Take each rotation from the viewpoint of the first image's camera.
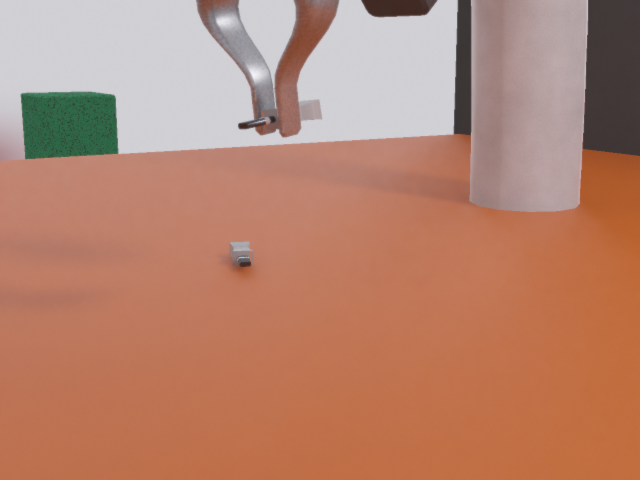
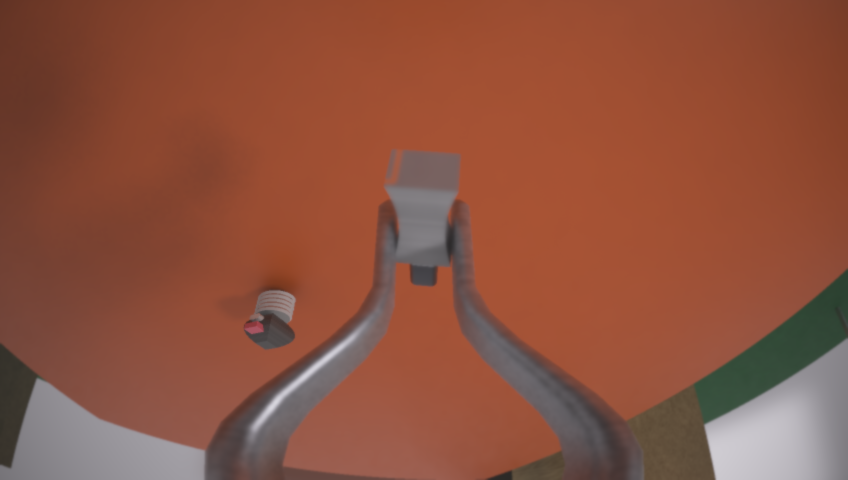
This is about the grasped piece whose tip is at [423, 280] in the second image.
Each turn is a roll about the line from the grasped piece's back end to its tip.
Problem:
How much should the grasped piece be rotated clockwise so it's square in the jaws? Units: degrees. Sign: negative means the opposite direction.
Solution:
+6
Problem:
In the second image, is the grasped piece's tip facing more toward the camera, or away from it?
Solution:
away
